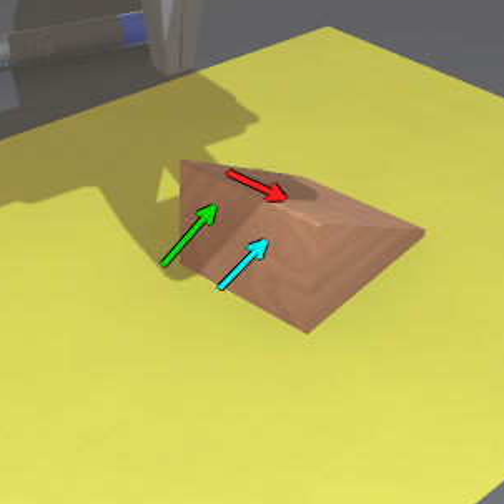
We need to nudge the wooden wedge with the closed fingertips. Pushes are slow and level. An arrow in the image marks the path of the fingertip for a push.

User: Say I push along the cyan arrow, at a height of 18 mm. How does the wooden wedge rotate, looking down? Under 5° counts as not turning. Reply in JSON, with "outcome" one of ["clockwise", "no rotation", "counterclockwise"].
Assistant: {"outcome": "no rotation"}
